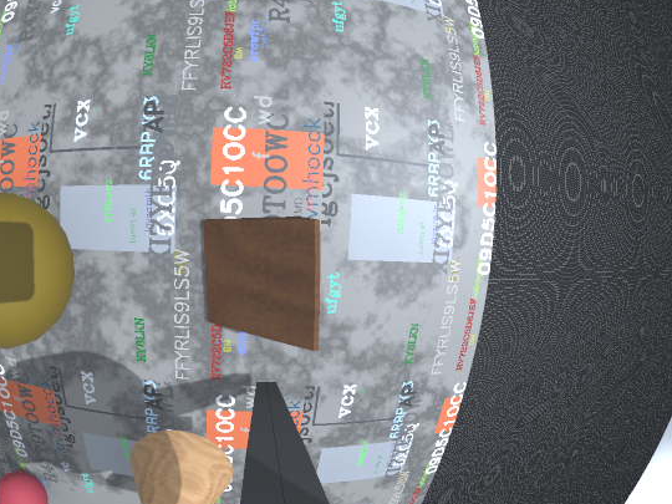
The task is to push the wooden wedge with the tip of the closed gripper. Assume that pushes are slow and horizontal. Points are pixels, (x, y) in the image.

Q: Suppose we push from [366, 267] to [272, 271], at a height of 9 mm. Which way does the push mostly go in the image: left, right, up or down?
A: left

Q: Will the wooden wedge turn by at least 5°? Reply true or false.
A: false
